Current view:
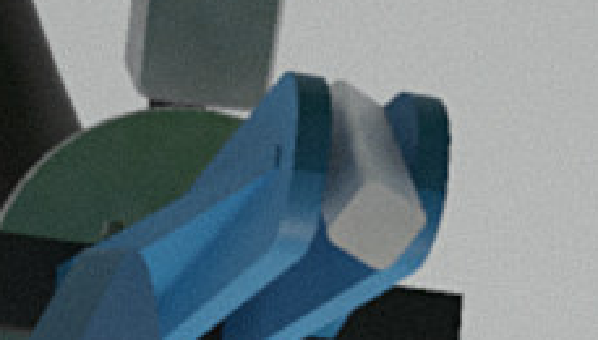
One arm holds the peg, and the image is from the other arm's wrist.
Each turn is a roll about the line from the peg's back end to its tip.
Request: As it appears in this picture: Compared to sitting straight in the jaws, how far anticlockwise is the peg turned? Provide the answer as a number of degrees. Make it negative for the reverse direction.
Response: -23.7

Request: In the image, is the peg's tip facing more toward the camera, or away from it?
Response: Toward
